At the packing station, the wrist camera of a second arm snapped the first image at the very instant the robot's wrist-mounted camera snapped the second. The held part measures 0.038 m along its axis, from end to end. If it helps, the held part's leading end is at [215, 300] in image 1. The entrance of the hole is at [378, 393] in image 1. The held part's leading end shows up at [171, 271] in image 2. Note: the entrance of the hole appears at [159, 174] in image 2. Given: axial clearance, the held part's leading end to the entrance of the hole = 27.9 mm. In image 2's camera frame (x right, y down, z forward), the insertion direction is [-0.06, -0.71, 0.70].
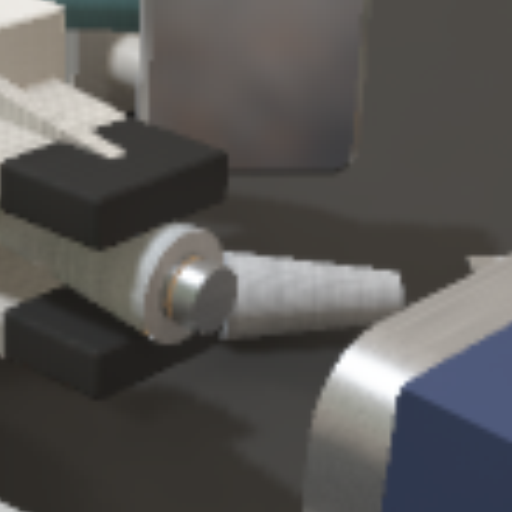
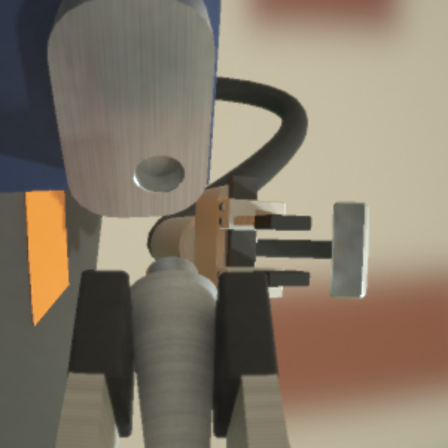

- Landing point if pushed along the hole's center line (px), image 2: [164, 171]

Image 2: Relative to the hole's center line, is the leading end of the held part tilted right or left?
Right

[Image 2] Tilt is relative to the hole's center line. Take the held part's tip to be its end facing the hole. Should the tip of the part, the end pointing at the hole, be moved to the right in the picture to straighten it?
No
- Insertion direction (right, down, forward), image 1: [0.75, 0.37, -0.55]

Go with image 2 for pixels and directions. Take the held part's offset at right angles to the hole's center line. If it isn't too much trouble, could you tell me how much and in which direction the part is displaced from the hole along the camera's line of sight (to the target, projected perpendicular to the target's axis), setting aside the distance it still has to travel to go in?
1 mm toward the camera

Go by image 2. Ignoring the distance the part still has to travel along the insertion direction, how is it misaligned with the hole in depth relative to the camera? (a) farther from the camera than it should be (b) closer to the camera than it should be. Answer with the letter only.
b
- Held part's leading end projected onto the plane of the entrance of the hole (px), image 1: [384, 383]

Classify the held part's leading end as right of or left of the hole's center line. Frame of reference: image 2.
Right

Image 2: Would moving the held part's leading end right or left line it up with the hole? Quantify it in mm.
Left, 1 mm
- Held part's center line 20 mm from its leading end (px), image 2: [174, 369]
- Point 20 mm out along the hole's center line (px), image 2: [163, 242]
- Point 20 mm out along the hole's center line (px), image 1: [256, 333]
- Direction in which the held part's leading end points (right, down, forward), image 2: [-0.03, -0.73, 0.68]
